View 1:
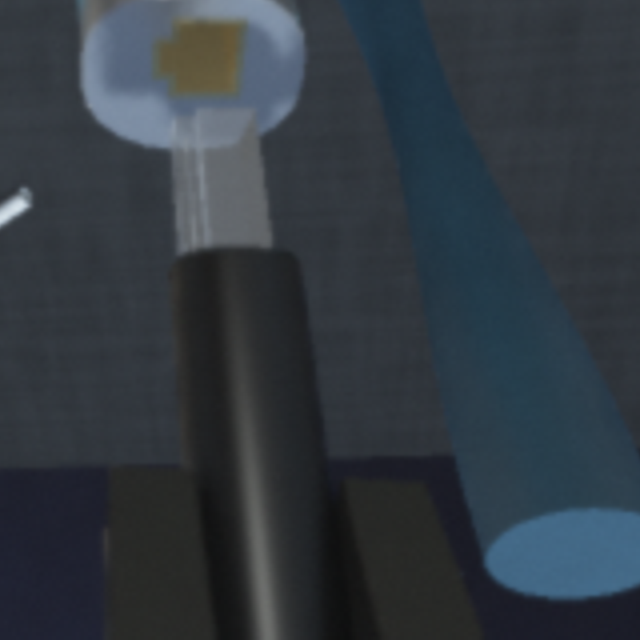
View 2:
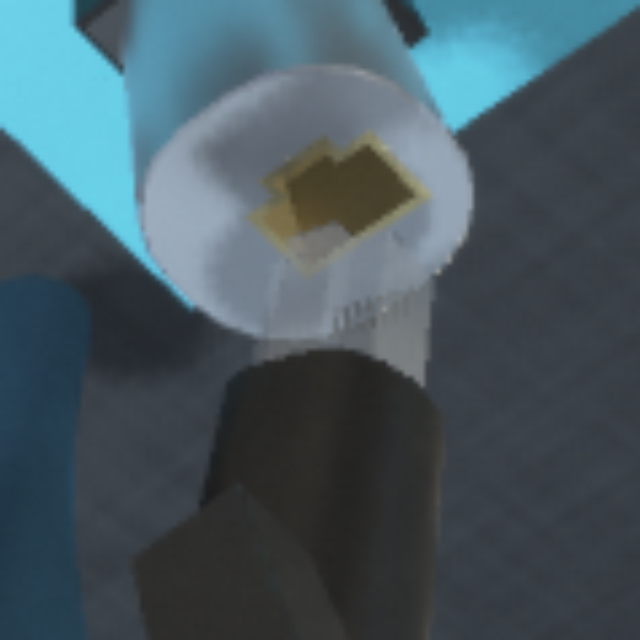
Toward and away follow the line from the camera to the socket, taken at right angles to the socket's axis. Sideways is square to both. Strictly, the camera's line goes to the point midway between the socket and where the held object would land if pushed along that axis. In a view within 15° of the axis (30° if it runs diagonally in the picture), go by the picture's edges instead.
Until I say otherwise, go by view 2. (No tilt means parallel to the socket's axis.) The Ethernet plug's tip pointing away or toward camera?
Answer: toward
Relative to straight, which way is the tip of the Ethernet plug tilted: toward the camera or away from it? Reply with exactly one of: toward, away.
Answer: toward
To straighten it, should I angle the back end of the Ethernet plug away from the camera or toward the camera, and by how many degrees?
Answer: Toward the camera, 7.9 degrees
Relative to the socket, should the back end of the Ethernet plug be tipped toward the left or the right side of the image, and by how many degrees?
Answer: Toward the right side, 19.0 degrees
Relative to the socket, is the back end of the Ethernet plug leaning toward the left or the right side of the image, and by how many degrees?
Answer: Toward the left side, 19.0 degrees
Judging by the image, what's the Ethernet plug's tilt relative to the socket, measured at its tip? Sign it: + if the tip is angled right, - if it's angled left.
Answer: 19.0°
